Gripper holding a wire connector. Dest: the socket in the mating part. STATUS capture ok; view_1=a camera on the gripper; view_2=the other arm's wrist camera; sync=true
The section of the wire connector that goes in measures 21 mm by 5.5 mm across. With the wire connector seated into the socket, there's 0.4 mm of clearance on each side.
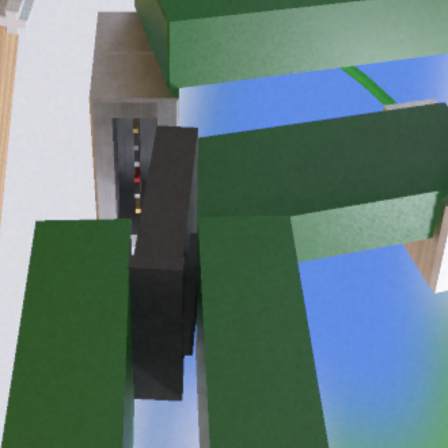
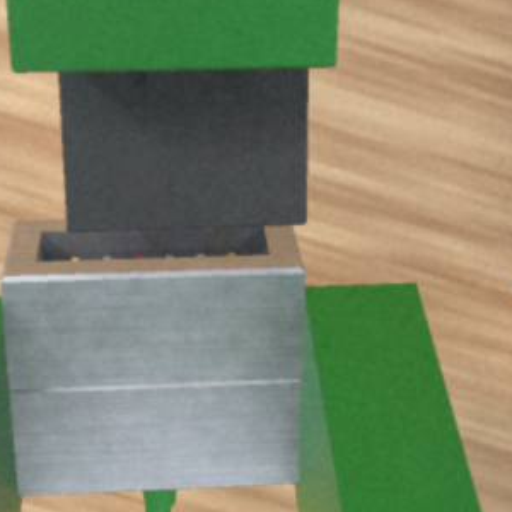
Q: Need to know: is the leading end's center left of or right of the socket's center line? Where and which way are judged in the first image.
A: Right
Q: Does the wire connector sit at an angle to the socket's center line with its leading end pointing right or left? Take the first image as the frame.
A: Right
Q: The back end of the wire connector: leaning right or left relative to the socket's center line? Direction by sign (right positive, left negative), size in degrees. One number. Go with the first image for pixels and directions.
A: -6.1
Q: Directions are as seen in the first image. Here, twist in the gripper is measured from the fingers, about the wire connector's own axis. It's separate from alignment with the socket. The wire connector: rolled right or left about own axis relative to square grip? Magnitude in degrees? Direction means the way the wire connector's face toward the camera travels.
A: 0.0 degrees
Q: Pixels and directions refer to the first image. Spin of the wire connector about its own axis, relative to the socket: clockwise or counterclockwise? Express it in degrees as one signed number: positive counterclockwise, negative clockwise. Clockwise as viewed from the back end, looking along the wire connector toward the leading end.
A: 0.0
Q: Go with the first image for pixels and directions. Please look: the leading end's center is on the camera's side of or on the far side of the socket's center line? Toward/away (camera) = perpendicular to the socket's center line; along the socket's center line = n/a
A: Camera's side
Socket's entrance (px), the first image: (136, 178)
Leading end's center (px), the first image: (177, 185)
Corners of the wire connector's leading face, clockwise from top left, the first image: (157, 123), (198, 126), (196, 242), (158, 240)
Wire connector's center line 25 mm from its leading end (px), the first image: (158, 323)
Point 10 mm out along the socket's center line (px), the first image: (135, 225)
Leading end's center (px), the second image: (186, 219)
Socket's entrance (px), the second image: (153, 243)
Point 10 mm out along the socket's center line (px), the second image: (150, 146)
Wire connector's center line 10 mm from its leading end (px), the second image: (184, 111)
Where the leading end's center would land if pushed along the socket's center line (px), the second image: (187, 271)
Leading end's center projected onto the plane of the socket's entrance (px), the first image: (177, 161)
